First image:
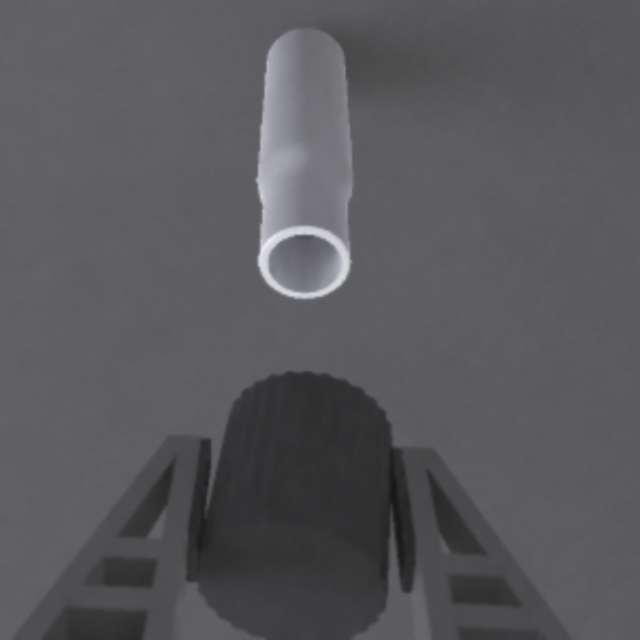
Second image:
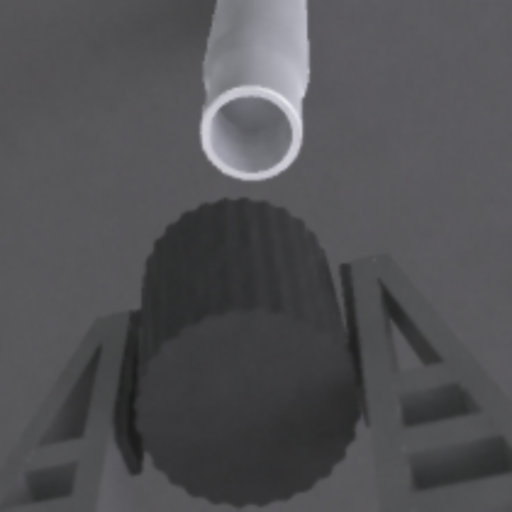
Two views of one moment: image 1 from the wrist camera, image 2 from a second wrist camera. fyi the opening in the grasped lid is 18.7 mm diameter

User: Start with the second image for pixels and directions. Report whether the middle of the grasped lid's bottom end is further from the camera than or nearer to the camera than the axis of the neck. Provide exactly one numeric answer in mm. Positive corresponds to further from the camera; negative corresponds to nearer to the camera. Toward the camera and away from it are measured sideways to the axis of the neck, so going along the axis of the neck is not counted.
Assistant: +2

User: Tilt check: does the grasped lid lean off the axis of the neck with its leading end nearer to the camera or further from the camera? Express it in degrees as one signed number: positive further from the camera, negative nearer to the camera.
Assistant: +1.7

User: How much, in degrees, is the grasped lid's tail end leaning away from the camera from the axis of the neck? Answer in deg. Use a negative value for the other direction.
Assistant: -1.7

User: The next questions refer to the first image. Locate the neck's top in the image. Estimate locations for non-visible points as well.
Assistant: (304, 264)

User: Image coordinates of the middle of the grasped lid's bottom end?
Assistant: (309, 432)

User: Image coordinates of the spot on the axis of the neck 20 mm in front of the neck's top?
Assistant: (304, 340)

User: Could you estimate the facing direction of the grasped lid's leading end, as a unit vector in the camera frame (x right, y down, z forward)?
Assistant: [0.13, -0.50, 0.86]

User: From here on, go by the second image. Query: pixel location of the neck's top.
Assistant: (250, 134)

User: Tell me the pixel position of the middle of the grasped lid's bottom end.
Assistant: (236, 283)

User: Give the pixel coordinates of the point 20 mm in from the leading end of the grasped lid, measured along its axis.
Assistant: (245, 381)

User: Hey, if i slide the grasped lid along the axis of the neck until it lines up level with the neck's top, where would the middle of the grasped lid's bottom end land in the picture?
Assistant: (248, 144)

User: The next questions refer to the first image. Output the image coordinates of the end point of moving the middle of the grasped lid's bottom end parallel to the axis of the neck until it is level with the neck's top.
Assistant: (309, 257)

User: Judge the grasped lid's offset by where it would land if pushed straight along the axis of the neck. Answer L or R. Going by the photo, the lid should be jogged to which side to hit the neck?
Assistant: L

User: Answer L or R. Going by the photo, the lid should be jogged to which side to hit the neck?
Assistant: L
